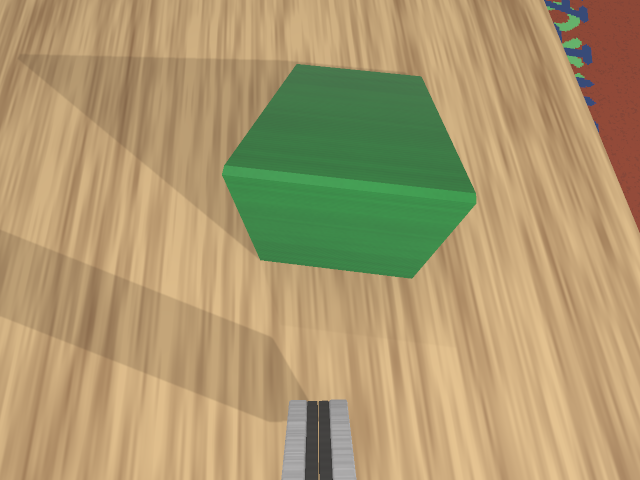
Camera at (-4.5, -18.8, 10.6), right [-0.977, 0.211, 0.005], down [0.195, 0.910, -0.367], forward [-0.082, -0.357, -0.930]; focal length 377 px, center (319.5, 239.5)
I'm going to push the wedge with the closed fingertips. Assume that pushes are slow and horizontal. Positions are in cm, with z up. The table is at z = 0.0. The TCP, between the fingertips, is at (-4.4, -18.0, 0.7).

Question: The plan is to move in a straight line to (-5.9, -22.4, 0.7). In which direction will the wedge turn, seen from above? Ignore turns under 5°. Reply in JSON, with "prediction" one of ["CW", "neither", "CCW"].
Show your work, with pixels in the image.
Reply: The push goes from (318, 422) to (338, 241).
In the image, it goes mostly up.
The center of mass is at (348, 162). Projected to the push's height, it's at (346, 179).
The push's line passes through the center of mass.
Pushing up, through the center of mass, slides it with almost no turn.
Answer: {"prediction": "neither"}
